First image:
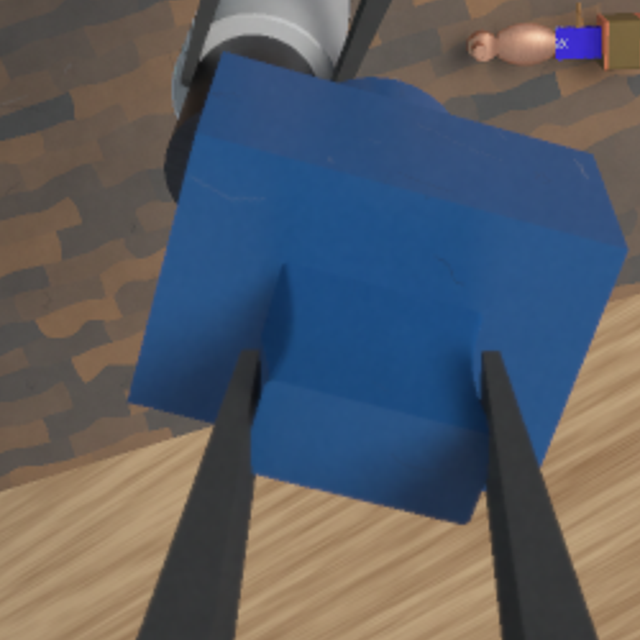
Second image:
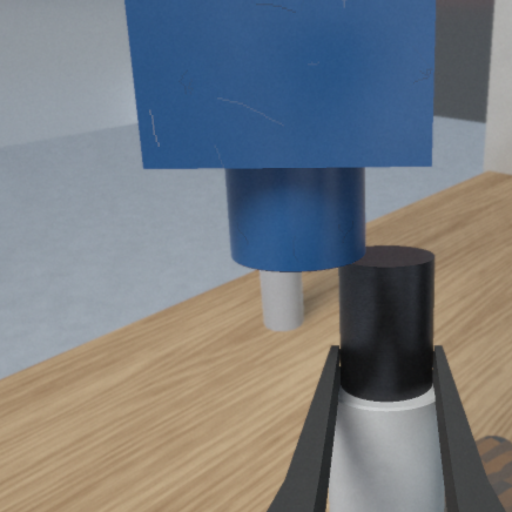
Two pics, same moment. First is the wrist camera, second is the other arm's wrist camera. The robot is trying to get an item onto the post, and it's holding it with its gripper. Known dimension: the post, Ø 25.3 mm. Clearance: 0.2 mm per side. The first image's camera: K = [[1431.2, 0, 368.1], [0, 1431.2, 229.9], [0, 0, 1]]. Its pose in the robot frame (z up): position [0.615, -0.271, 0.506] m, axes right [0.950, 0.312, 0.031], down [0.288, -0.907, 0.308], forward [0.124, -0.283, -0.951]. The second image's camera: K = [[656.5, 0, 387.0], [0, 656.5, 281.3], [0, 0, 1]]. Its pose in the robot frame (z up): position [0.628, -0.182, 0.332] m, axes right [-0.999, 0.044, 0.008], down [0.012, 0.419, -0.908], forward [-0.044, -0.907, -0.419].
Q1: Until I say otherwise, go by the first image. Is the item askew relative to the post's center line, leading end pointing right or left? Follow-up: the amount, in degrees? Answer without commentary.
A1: Left, 0.4°

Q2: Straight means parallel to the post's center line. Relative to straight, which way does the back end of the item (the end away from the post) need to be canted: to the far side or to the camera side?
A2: Far side

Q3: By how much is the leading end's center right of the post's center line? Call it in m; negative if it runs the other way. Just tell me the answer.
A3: 0.0230

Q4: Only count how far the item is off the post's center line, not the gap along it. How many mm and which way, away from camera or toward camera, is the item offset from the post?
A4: 6.1 mm toward the camera.

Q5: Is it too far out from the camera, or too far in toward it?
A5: Too far in toward the camera, 6.1 mm.
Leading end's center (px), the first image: [372, 167]
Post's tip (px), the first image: [236, 171]
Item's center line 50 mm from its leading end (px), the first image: [371, 301]
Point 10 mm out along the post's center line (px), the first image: [230, 196]
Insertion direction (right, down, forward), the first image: [0.02, -0.45, 0.89]
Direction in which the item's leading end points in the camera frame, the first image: [0.01, -0.41, 0.91]
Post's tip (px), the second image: [386, 255]
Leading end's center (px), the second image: [299, 253]
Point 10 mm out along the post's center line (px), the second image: [386, 217]
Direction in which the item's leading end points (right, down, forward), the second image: [0.00, 0.95, 0.31]
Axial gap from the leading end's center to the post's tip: 0.0030 m
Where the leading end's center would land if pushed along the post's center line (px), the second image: [299, 265]
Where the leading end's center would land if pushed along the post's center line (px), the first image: [373, 159]

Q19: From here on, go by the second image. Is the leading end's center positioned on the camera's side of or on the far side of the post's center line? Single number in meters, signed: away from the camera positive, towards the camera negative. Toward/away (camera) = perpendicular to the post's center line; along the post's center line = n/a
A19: -0.0093

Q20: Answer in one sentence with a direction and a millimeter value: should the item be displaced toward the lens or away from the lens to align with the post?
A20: It should be displaced 9.3 mm away from the lens.

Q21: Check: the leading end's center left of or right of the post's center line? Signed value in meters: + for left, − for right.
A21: 0.0219
